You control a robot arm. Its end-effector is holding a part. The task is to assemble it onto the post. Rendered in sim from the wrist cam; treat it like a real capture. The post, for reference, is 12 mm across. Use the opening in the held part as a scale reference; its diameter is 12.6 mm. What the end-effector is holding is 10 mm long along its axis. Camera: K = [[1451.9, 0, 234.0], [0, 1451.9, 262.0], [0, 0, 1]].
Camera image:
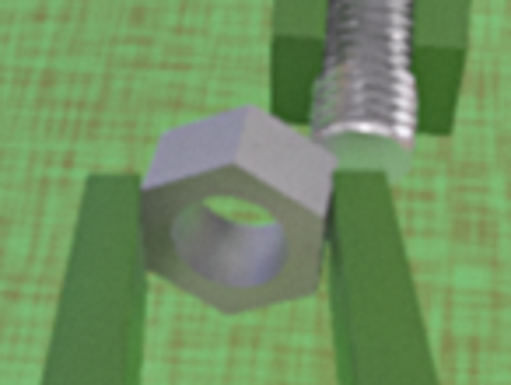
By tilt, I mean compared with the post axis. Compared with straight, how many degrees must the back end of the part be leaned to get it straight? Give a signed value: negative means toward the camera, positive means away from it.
+13°
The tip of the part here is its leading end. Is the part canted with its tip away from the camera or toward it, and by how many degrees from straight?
Tip away from the camera, 13°
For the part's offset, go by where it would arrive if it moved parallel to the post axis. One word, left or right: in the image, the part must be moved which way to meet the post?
right
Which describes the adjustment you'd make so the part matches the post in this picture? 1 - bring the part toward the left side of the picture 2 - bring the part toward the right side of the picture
2
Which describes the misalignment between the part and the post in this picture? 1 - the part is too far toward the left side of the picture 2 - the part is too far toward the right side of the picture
1
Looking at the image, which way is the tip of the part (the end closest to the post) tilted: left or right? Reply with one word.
right
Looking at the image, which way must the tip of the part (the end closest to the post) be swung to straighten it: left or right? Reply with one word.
left
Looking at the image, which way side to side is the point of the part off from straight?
Right
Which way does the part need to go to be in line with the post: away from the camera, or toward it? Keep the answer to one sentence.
It needs to go toward the camera.
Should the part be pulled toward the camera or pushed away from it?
pulled
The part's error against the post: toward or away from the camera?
Away
